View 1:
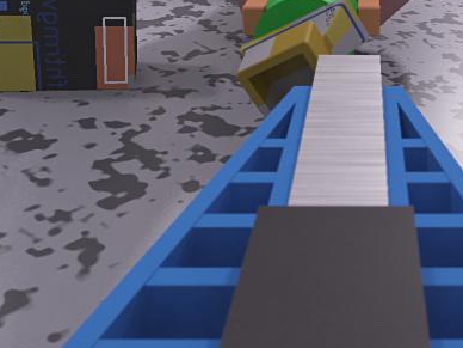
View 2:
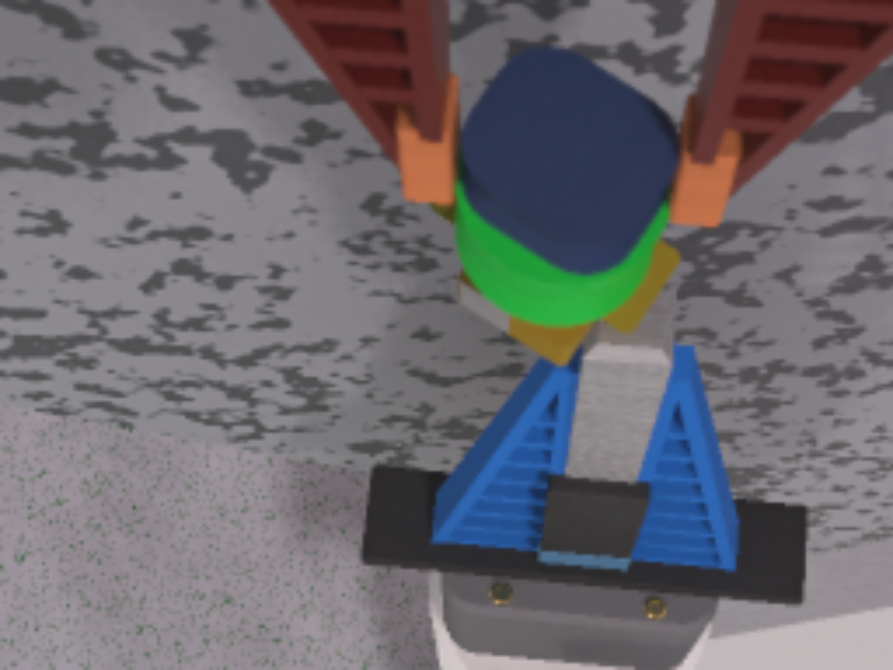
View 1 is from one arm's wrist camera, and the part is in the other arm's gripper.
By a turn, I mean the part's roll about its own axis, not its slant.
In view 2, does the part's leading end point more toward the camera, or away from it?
away
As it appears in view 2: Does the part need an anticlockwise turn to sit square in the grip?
yes
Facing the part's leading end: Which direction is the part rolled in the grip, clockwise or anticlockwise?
anticlockwise
